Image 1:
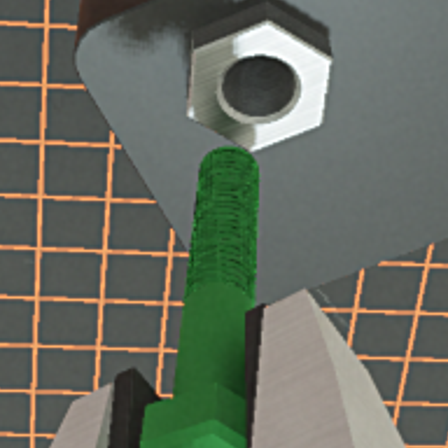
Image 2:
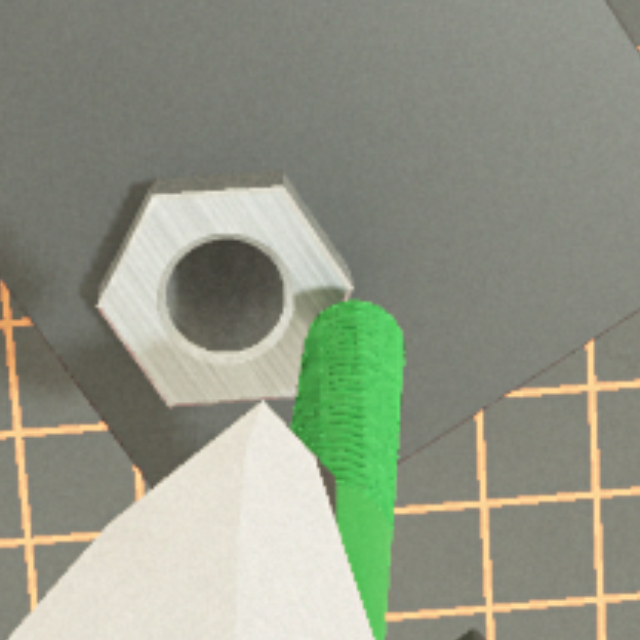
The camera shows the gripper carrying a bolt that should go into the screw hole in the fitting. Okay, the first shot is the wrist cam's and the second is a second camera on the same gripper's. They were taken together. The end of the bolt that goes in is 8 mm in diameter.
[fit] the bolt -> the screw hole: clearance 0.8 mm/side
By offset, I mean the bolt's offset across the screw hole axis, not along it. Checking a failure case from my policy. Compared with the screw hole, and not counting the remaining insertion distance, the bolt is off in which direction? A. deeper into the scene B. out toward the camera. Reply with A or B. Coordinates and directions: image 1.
A
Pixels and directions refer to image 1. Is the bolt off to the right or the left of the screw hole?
It's off to the left.
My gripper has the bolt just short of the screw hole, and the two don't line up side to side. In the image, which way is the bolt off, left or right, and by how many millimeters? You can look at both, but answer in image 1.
Left, 5 mm
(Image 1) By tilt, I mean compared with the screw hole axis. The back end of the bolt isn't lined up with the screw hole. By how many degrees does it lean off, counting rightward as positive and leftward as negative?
-4°
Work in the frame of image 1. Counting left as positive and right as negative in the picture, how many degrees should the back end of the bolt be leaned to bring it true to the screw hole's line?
-4°
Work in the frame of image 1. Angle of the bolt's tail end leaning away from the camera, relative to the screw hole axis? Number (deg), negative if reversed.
-8
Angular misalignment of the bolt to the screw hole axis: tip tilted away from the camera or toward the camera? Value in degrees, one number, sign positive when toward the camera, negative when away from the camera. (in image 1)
-8
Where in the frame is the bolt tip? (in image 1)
[229, 171]
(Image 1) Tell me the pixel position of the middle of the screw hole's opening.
[259, 89]
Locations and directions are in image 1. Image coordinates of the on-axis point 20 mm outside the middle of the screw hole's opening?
[268, 191]
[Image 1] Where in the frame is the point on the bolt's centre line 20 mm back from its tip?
[222, 263]
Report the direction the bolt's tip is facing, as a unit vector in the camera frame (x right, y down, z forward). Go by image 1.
[0.02, -0.34, 0.94]
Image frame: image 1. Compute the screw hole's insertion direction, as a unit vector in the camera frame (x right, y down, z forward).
[-0.05, -0.46, 0.89]
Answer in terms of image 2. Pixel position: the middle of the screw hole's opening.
[225, 299]
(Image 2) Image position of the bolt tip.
[355, 344]
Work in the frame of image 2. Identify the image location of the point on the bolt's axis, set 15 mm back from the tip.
[344, 436]
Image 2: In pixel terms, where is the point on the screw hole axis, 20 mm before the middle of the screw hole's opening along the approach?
[227, 393]
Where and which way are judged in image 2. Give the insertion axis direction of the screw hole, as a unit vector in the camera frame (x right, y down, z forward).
[-0.06, -0.18, 0.98]
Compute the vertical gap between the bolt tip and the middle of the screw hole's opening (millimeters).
4 mm
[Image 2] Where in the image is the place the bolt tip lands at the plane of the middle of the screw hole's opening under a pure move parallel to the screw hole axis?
[351, 325]
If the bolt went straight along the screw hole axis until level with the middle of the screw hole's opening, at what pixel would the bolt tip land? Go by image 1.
[228, 150]
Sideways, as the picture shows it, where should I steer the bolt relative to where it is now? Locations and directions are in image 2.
Further left
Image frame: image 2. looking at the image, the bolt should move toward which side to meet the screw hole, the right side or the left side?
the left side
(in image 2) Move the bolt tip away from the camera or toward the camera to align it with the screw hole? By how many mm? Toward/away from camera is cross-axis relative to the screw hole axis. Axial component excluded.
Toward, 3 mm
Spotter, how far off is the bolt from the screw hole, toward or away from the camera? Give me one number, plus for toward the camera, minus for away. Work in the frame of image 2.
-3 mm
